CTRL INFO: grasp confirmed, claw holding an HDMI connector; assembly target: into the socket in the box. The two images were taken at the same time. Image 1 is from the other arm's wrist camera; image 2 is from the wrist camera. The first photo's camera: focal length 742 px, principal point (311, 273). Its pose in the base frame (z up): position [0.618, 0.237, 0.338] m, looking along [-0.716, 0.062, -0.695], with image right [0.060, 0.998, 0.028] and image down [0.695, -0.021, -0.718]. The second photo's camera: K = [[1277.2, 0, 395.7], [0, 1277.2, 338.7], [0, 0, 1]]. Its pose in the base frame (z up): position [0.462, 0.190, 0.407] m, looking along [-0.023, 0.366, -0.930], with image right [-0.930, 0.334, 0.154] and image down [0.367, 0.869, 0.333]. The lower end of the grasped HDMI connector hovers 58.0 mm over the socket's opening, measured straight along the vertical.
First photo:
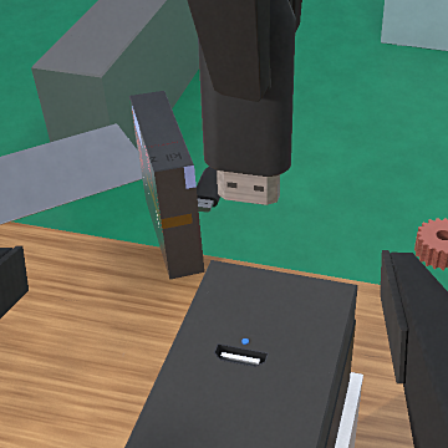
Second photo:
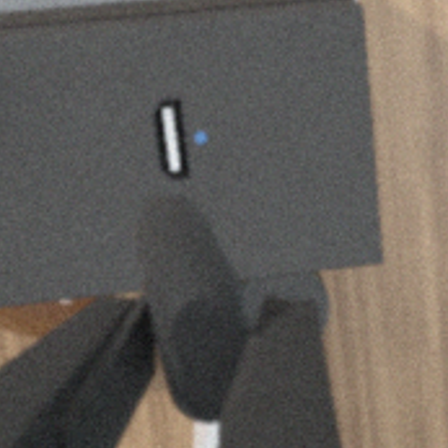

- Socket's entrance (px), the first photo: (240, 355)
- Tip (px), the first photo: (248, 197)
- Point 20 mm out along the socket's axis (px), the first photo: (237, 307)
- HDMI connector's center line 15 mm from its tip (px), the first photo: (247, 139)
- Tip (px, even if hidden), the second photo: (170, 248)
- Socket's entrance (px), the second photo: (171, 140)
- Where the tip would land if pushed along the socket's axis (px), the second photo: (173, 163)
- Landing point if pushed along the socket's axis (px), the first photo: (254, 358)
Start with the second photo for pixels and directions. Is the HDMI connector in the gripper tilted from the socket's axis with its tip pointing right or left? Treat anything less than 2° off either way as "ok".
Left
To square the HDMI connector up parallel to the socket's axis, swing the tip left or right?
Right
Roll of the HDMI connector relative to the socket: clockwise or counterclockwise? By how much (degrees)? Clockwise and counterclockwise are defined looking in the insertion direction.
2° counterclockwise
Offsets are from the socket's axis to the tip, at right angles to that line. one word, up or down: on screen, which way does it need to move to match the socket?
up
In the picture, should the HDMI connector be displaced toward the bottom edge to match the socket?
No
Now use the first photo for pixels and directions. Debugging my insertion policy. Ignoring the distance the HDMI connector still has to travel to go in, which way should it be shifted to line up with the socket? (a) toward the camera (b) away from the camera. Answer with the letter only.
b
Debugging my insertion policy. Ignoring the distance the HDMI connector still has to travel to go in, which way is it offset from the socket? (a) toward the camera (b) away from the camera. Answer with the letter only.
a
